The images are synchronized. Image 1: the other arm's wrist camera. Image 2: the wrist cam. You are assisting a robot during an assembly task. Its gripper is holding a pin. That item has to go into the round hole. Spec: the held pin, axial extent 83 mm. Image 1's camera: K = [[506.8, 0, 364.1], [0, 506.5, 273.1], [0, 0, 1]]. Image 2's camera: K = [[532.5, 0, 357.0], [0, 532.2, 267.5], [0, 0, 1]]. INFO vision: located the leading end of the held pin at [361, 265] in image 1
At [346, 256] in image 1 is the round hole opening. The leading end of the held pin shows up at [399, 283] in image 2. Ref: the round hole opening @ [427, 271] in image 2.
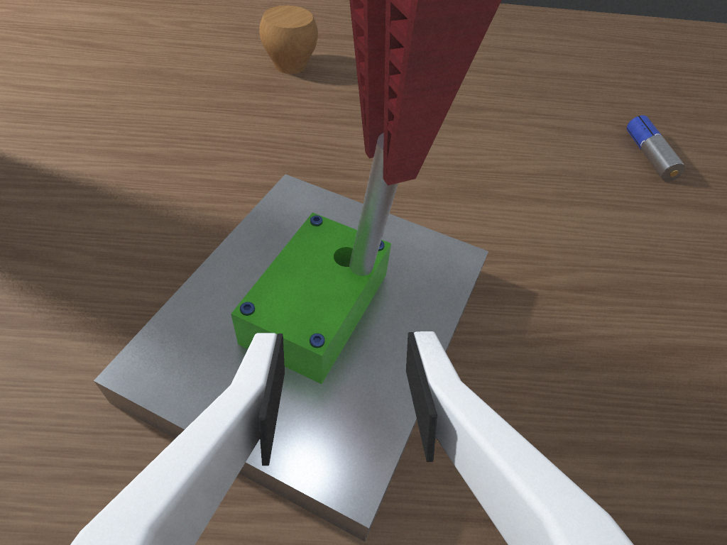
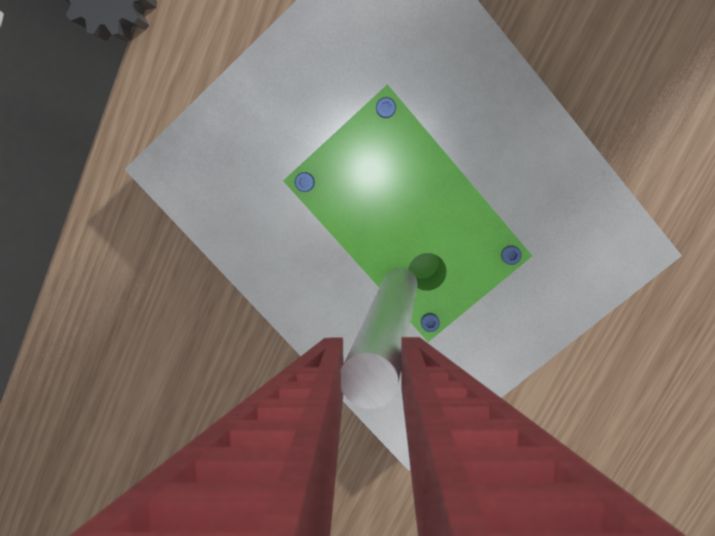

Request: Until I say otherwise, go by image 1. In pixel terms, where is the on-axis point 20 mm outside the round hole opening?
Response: [348, 229]
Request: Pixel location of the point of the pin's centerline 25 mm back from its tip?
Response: [369, 236]
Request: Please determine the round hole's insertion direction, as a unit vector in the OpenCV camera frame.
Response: [-0.07, 0.63, 0.77]
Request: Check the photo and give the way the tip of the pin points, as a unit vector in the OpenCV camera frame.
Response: [-0.15, 0.54, 0.83]
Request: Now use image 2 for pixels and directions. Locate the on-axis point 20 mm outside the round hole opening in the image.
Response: [433, 283]
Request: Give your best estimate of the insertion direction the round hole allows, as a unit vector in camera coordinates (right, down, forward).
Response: [0.02, -0.18, 0.98]
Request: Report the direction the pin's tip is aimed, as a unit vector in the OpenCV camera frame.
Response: [0.15, -0.21, 0.97]
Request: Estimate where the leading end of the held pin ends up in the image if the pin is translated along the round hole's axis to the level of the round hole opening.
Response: [399, 282]
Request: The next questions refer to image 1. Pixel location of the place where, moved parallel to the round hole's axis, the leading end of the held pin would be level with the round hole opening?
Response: [360, 268]
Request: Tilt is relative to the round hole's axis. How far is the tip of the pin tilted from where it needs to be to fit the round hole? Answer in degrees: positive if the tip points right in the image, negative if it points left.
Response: -5°
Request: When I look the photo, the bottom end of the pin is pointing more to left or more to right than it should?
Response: left
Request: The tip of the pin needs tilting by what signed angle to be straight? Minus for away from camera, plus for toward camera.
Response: +6°
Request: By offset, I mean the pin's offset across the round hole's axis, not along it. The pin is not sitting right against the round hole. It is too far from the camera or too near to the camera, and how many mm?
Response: Too near to the camera, by 7.0 mm.
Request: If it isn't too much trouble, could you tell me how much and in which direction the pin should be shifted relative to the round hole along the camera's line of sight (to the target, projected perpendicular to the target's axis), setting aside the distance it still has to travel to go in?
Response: 7.0 mm away from the camera
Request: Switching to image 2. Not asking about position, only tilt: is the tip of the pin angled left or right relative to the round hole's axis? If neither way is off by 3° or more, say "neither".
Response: right
